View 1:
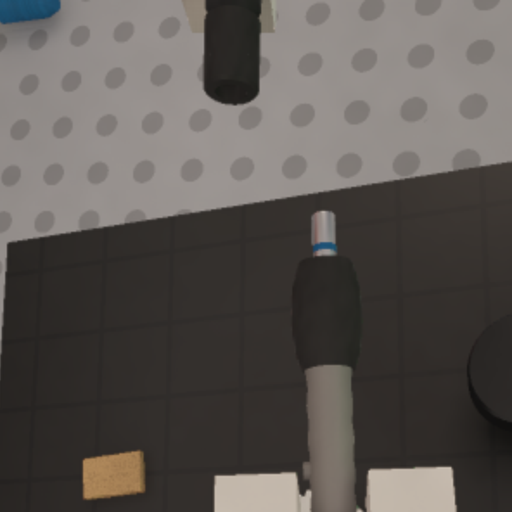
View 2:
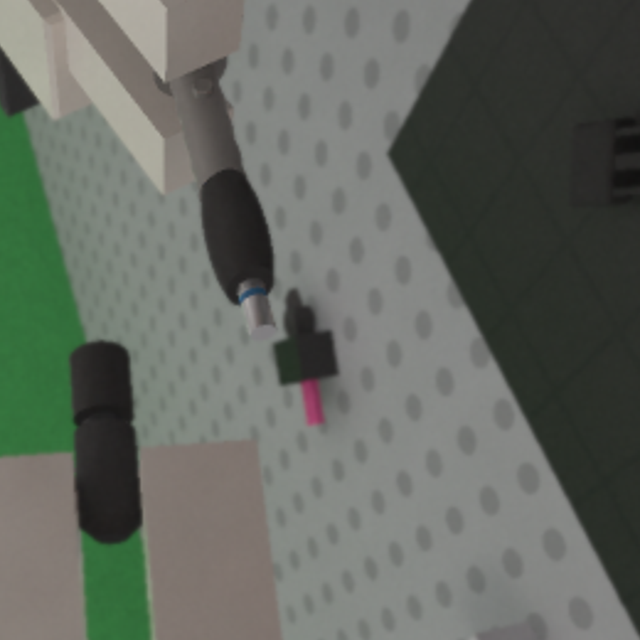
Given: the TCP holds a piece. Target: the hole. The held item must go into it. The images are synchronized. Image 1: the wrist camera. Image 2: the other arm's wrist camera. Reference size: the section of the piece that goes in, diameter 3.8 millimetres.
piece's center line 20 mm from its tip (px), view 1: (327, 337)
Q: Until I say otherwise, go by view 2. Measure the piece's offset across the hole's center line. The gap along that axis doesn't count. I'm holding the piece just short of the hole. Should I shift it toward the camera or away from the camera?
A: I should shift it toward the camera.
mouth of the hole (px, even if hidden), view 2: (99, 354)
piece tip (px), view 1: (323, 216)
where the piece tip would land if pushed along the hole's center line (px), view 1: (325, 163)
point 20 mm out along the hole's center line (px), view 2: (89, 218)
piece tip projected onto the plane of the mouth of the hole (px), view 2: (270, 387)
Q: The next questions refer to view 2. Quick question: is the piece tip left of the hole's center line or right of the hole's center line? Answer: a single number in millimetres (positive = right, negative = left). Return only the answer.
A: 21.0
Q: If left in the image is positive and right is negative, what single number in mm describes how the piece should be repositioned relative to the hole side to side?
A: +21.0 mm
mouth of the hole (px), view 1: (231, 92)
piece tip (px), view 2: (263, 333)
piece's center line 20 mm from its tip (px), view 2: (231, 218)
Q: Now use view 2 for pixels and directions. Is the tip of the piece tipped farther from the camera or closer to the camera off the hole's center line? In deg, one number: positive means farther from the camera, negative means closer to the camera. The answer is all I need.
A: -4
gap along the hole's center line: 8.3 mm
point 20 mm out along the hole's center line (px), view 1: (227, 247)
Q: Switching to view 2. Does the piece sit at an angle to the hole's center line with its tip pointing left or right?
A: right
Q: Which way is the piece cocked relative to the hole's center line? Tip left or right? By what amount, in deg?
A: 6° right
